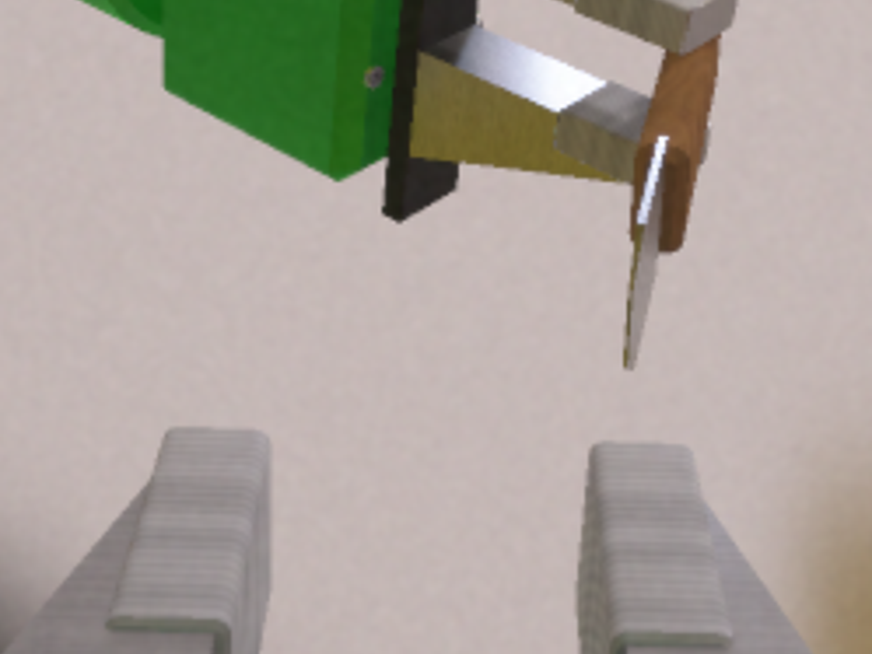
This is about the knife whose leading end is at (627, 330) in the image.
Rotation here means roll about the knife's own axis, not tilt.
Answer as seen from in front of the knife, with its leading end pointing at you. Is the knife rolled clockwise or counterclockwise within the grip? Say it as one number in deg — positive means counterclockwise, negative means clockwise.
5
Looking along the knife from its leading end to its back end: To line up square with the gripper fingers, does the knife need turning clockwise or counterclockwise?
clockwise
